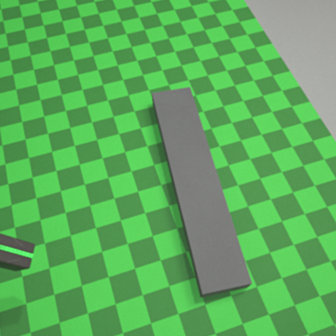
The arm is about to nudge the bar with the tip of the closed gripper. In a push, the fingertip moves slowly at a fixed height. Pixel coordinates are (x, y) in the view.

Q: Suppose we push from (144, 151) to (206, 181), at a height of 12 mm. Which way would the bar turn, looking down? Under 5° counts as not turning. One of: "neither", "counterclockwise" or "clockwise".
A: clockwise
